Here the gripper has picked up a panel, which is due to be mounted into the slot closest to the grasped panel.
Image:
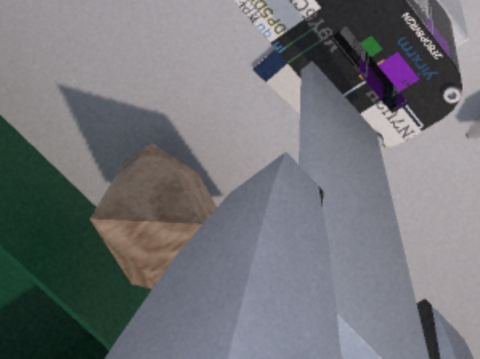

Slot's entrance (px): [369, 70]
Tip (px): [339, 101]
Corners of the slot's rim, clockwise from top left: [329, 37], [346, 26], [408, 103], [392, 113]
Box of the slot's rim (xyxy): [329, 26, 408, 113]
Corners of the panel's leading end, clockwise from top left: [301, 69], [312, 60], [376, 131], [365, 140]
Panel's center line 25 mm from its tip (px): [345, 147]
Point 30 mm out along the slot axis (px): [362, 133]
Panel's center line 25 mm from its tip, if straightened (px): [328, 158]
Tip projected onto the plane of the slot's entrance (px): [342, 85]
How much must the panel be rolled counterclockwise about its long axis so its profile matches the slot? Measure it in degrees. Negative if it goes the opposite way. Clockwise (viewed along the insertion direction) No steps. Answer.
-2
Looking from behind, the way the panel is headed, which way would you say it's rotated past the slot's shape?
Counterclockwise.
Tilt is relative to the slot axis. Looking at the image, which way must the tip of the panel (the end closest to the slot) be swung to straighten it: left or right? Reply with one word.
right
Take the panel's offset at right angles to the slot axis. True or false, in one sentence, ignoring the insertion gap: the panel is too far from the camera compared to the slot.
True, it is too far from the camera.
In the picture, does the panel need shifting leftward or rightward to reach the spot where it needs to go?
It needs shifting rightward.
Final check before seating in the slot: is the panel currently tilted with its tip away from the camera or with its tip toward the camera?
It is tilted with its tip 7° away from the camera.
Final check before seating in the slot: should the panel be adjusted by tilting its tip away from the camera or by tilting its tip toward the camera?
It should be adjusted by tilting its tip 7° toward the camera.
